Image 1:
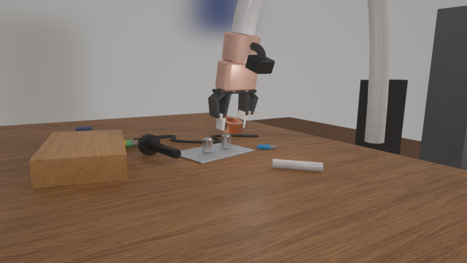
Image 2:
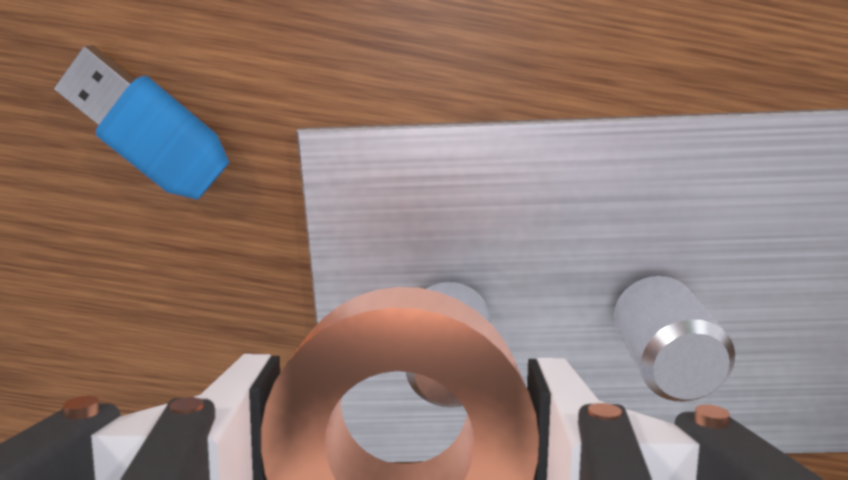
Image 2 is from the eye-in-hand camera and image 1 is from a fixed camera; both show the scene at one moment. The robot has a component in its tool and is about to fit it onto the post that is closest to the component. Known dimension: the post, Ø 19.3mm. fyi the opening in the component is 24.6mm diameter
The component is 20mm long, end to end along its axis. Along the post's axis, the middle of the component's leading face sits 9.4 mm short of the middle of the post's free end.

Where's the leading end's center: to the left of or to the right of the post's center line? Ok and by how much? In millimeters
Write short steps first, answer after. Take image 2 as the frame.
Leading end at [404, 403], post at [451, 372]
Gap along the axis ≈ 9.4 mm
Pushed straight on, it lands at [406, 377]
Its miss has a component of 45.0 px to the left
Scale that way ≈ 4.86 px/mm
Offset = 45.0 / 4.86 = 9.3 mm
Answer: 9.3 mm left

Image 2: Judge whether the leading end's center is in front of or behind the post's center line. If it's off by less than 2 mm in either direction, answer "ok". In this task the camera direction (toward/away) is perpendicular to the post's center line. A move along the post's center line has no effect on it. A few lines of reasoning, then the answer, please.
Image 2: leading end at [404, 403], post at [451, 372]
Image 1: leading end at [229, 129], post at [226, 134]
Let g be the gap along the axis, d the offset away from image 2's camera, and s the offset to the right in image 2
s ≈ -9.3 mm
In image 2 it looks 5.4 mm out along the axis: 0.51 g + 0.86 d + 0.05 s = 5.4
In image 1 it looks 10.6 mm out along the axis: 0.98 g + 0.14 d - 0.13 s = 10.6
Solving: g = 9.4 mm, d = 1.2 mm
Answer: ok

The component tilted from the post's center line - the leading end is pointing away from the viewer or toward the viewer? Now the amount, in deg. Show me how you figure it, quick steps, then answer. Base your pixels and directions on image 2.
If it were straight, the component would be seen about 33° from end-on
It's seen about 20° from end-on
Its back end leans 33 - 20 = 13° toward the viewer, so its leading end points away from the viewer
Answer: 13 deg away
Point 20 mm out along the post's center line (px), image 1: [226, 124]
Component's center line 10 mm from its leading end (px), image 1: [230, 124]
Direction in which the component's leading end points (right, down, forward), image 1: [-0.19, 0.92, 0.35]
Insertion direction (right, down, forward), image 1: [-0.02, 0.98, 0.18]
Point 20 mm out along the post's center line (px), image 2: [454, 431]
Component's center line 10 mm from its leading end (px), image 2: [402, 422]
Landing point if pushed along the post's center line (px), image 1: [229, 134]

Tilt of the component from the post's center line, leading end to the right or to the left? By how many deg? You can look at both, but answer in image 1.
9 deg left

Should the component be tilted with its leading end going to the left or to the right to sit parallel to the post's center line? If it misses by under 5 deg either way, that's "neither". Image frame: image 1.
Right
